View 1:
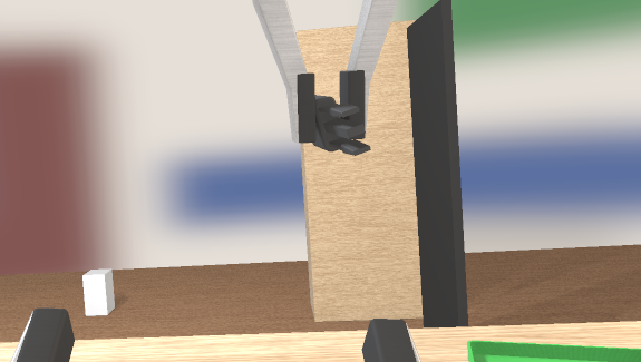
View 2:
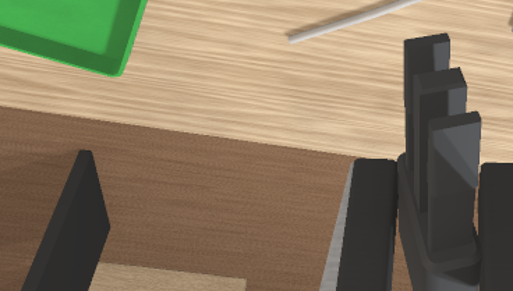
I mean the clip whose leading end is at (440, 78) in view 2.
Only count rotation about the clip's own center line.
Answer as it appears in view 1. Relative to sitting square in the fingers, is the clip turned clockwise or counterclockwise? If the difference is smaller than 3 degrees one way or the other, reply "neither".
Counterclockwise

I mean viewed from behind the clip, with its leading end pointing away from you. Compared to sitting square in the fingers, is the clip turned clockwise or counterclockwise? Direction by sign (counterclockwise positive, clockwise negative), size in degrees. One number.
-16

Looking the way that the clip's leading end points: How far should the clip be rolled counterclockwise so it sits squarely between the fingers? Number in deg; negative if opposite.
16

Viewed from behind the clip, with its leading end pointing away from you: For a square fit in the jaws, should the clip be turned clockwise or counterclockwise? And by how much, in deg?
Counterclockwise, 16 degrees
